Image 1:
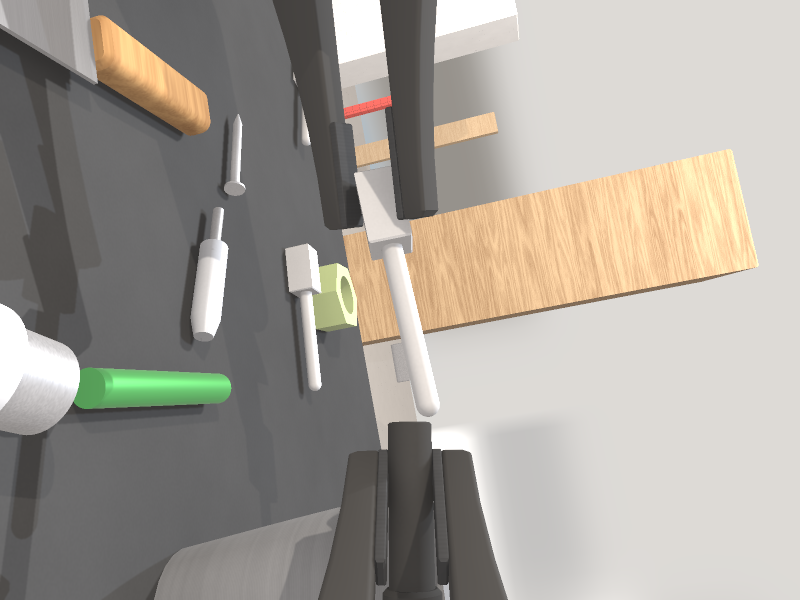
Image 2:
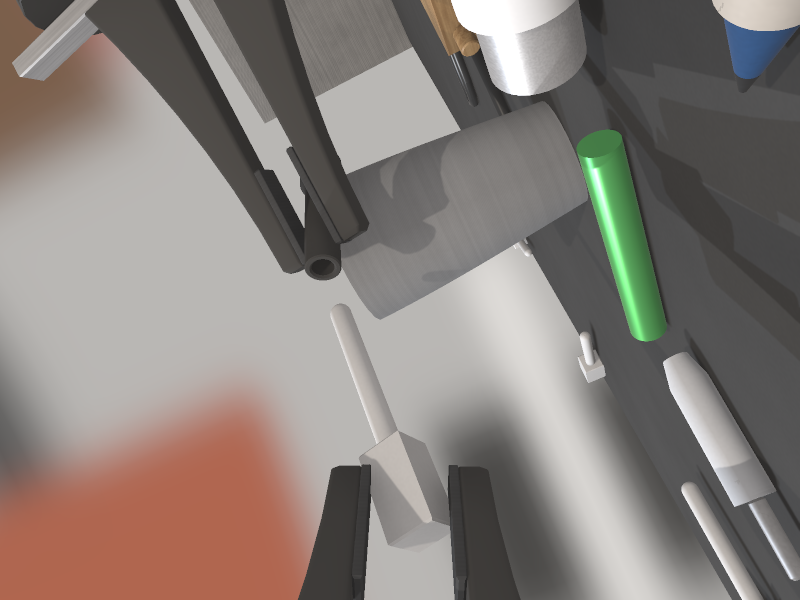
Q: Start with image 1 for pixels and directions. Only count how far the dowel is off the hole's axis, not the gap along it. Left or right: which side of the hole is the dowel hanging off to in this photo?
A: right
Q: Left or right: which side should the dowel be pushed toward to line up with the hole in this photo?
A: left
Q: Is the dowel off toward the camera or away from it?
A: away
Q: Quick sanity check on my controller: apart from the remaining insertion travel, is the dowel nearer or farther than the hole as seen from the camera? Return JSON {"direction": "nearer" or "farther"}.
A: {"direction": "farther"}
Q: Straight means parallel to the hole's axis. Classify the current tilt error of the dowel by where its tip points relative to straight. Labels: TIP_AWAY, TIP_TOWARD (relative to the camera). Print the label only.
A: TIP_TOWARD
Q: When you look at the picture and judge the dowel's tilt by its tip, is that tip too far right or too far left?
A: The tip is too far right.
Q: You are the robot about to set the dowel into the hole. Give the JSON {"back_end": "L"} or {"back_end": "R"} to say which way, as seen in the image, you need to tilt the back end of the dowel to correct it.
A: {"back_end": "R"}
